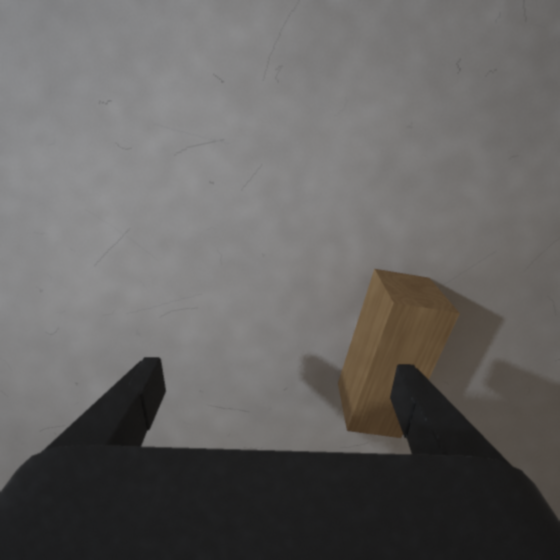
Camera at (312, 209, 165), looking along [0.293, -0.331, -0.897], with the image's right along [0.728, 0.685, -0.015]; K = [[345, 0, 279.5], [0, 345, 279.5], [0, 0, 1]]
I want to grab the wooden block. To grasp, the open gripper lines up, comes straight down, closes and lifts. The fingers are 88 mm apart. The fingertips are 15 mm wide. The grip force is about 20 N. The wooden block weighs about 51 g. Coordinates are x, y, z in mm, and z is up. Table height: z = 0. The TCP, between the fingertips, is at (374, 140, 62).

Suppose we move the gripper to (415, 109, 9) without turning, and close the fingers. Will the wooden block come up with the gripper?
No
